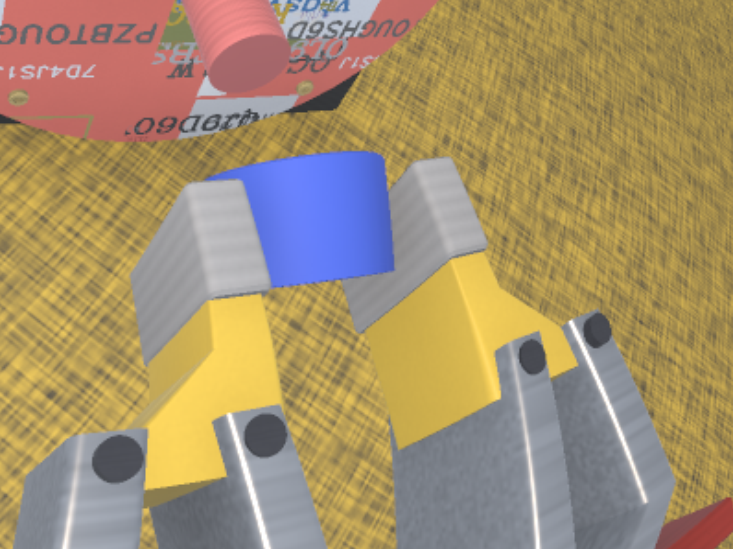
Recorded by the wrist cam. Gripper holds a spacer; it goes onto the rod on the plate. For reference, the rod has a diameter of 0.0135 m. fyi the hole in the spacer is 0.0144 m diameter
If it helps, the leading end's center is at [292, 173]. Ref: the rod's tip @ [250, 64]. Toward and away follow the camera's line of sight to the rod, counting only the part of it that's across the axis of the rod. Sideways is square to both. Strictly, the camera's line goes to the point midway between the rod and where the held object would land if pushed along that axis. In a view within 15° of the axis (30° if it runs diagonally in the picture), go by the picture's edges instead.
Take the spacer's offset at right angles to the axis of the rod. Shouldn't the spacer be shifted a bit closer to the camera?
Yes
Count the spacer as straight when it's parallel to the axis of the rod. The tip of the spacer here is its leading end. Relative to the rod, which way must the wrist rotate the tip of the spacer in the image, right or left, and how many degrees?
Left, 13.5 degrees
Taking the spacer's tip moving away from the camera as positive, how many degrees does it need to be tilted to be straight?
17.0°
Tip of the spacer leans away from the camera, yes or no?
No
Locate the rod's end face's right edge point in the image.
[290, 47]
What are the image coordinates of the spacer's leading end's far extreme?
[301, 184]
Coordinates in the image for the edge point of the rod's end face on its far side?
[259, 87]
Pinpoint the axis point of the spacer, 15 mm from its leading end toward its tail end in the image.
[299, 279]
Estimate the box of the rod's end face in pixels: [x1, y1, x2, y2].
[208, 34, 291, 93]
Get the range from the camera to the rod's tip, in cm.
11.4 cm
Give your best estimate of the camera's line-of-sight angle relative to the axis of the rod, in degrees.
55.2 degrees
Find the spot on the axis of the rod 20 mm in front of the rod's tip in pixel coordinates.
[290, 177]
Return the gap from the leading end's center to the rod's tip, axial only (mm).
18 mm
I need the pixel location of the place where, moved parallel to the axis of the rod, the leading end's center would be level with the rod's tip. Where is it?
[257, 76]
